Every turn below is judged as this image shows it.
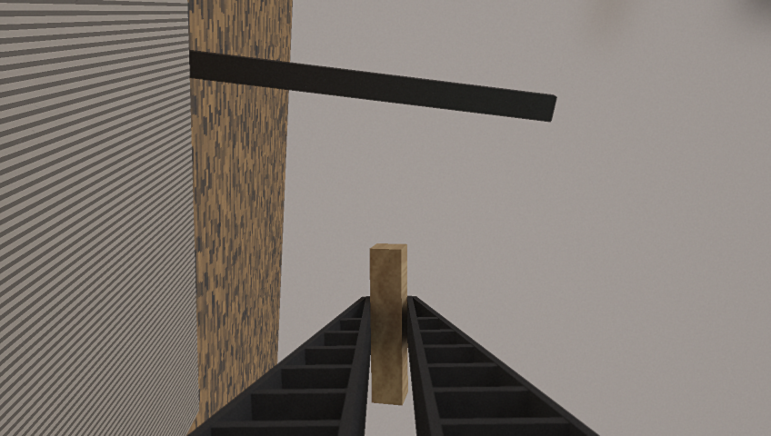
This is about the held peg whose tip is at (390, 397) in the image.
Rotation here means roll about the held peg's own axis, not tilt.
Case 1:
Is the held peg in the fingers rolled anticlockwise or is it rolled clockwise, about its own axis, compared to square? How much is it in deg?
clockwise, 12 degrees

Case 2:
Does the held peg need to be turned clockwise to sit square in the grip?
no
